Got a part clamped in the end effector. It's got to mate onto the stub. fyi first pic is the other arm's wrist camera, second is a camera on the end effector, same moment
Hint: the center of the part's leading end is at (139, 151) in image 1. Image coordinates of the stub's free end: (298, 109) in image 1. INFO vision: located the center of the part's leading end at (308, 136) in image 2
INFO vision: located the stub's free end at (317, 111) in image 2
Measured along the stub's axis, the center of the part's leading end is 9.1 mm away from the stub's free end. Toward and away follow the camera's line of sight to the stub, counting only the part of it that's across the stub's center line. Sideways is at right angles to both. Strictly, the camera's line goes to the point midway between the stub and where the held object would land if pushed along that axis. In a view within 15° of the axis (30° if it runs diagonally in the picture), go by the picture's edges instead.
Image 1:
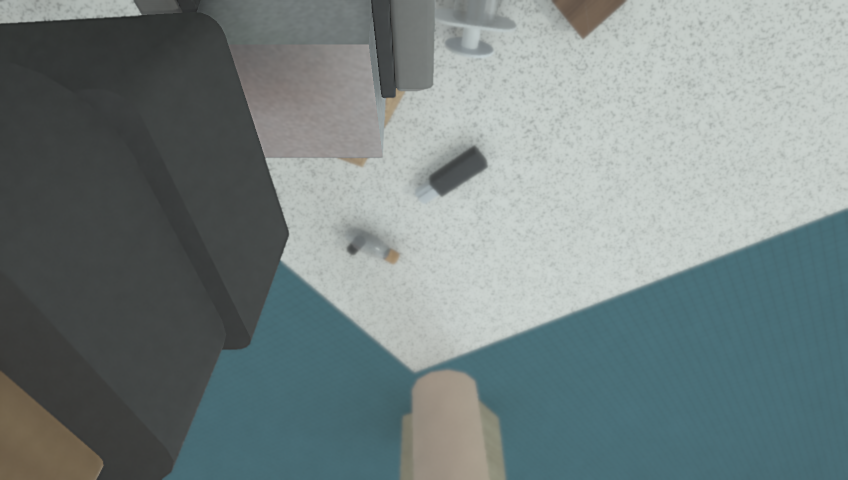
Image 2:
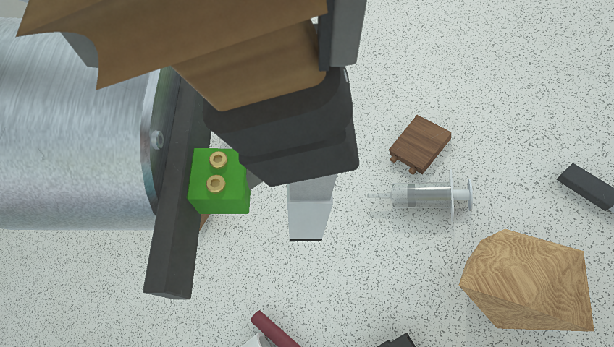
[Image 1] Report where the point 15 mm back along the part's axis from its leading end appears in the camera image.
(51, 248)
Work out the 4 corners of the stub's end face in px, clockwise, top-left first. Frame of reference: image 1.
(185, 44), (368, 44), (382, 157), (246, 157)
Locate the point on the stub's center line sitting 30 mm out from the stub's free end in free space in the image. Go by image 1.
(257, 359)
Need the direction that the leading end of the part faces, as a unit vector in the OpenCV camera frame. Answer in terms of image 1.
[0.02, -0.66, 0.75]
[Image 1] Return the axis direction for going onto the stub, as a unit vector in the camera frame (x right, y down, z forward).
[0.00, -0.89, 0.46]
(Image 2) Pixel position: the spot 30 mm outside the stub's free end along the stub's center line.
(325, 40)
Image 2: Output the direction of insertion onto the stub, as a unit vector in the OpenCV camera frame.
[-0.03, 0.41, 0.91]
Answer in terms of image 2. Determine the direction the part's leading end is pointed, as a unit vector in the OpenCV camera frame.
[0.32, 0.36, 0.87]
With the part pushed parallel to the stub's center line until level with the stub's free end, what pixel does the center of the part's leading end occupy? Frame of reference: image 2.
(307, 151)
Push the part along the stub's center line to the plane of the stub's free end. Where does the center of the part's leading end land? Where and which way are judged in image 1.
(162, 87)
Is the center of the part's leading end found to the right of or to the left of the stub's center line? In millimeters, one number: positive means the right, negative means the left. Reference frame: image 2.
-2.1
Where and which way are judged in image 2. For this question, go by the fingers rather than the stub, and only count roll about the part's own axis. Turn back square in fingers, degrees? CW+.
+3.8°
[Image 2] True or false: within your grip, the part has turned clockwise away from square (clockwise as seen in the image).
False
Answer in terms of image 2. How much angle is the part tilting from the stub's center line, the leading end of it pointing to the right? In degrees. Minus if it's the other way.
20.6
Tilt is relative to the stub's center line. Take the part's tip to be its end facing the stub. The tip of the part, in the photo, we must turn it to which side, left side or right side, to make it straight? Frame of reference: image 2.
left
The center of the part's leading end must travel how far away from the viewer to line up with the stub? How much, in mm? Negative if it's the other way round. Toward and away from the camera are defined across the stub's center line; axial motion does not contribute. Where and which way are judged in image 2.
15.0
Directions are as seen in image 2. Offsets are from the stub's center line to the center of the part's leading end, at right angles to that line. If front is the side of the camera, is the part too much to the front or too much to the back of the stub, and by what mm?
Too much to the front, 15.0 mm.
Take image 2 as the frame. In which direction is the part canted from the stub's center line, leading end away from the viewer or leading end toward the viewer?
Away
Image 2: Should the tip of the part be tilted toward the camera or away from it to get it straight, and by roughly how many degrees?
Toward the camera, 3.4°
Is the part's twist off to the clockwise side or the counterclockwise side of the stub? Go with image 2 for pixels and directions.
counterclockwise
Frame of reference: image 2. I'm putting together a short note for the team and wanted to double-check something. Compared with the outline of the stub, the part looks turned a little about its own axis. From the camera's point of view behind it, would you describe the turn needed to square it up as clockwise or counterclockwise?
Clockwise
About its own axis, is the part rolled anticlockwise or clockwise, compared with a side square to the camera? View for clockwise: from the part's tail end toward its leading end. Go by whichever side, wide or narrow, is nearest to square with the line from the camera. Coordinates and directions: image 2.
Clockwise
